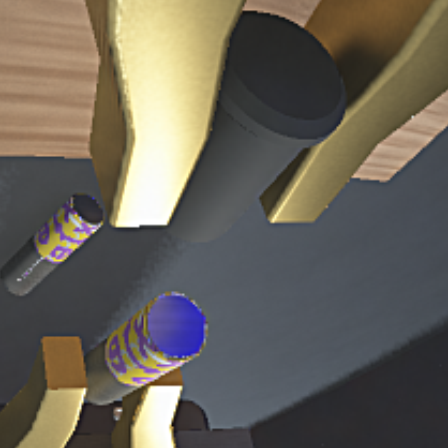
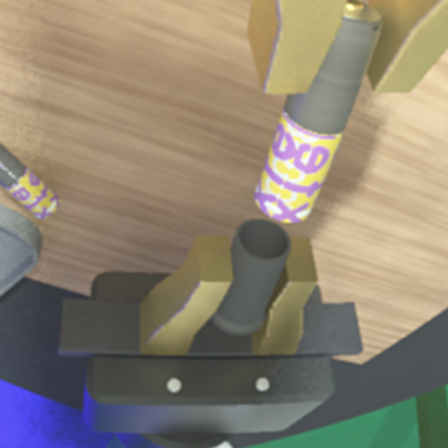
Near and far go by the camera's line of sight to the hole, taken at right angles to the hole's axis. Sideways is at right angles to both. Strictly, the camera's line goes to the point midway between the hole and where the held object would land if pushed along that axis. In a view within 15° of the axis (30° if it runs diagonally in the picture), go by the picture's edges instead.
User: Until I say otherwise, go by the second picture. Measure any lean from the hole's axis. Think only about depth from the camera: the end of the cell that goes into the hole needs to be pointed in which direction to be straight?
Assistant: Away from the camera
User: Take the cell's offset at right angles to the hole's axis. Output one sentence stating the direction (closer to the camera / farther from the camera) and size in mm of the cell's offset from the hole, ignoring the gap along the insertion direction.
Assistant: The cell is 15.4 mm closer to the camera.
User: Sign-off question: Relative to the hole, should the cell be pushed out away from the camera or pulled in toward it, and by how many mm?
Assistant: Out away from the camera, 15.4 mm
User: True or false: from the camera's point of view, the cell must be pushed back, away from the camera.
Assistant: True
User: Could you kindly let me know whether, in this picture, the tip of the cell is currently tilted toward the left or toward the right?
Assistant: The tip is tilted toward the left.
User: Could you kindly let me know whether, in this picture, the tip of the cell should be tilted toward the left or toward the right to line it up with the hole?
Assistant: The tip should be tilted toward the right.
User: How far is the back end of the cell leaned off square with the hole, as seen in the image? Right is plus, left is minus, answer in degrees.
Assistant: 2°
